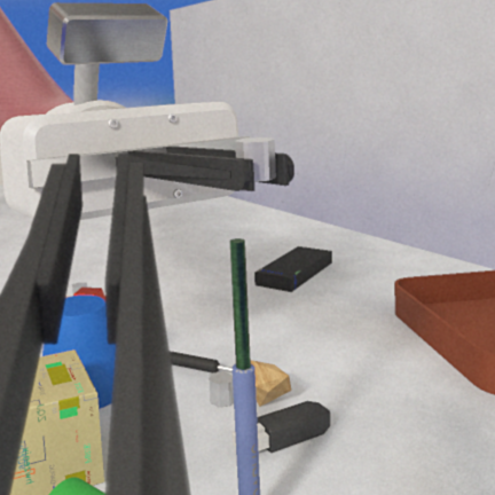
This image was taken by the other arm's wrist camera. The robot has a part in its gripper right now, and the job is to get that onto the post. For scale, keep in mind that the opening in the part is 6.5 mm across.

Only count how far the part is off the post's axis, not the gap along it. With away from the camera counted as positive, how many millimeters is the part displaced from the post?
-7 mm
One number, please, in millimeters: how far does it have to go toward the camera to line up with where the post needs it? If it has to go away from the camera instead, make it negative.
-7 mm
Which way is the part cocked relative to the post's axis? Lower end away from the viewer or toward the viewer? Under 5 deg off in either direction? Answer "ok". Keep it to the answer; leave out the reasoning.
ok
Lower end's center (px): (256, 178)
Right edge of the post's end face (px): (245, 240)
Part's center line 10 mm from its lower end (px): (255, 152)
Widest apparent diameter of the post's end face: 16 px
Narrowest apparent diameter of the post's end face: 4 px
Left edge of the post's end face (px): (229, 240)
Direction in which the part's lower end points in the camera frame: [0.06, 0.99, 0.13]
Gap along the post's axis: 26 mm
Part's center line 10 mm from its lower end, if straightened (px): (255, 152)
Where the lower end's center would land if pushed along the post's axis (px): (259, 245)
